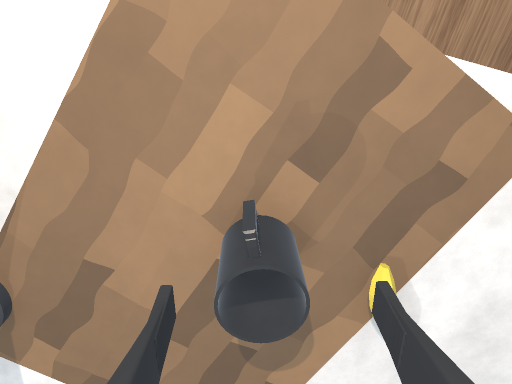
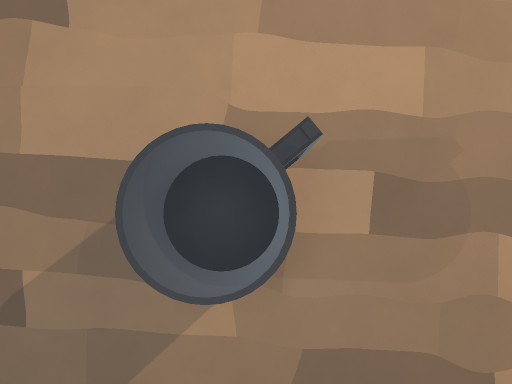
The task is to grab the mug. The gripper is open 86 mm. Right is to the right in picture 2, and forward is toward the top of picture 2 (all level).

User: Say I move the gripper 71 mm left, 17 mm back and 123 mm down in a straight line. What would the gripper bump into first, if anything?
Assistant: Nothing
